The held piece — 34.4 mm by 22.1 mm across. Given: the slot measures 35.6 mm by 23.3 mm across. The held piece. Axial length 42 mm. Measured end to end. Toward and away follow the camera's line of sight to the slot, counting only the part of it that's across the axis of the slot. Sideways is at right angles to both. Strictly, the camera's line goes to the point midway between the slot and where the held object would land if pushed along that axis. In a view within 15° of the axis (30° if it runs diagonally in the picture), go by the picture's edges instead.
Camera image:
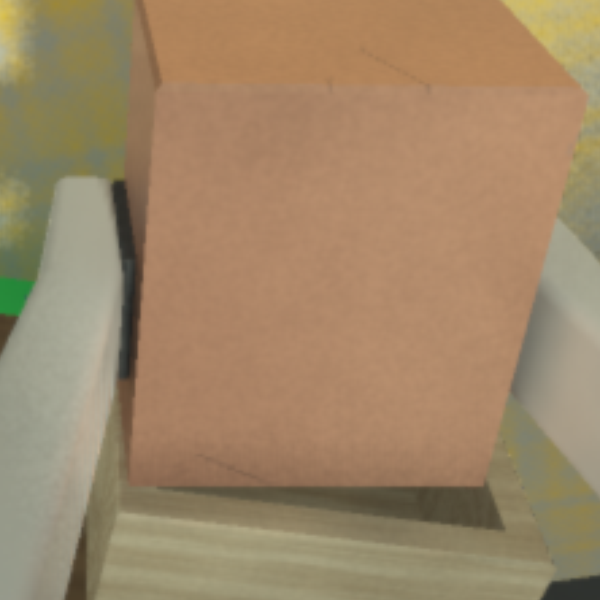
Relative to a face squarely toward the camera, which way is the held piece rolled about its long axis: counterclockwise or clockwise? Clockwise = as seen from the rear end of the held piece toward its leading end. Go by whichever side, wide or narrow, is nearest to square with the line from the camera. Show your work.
Across its leading end, its midline runs from [125, 417] to [443, 418]
Square to the camera, that would run from [128, 390] to [450, 446]
So it's rolled about 16° counterclockwise
So: counterclockwise
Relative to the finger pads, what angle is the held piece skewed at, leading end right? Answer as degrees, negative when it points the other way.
0
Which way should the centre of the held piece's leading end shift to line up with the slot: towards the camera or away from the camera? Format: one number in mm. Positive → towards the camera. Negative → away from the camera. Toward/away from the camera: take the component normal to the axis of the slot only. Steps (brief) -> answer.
Leading end at [285, 417], slot at [314, 430]
Gap along the axis ≈ 2.8 mm
Pushed straight in, it lands at [278, 437]
Its miss has a component of 18.7 px towards the camera
Scale that way ≈ 5.96 px/mm
Offset = 18.7 / 5.96 = 3.1 mm
So: -3.1
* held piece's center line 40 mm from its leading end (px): [340, 59]
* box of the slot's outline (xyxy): [146, 341, 506, 531]
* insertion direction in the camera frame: [-0.15, 0.81, 0.56]
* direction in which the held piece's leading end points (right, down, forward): [-0.02, 0.85, 0.53]
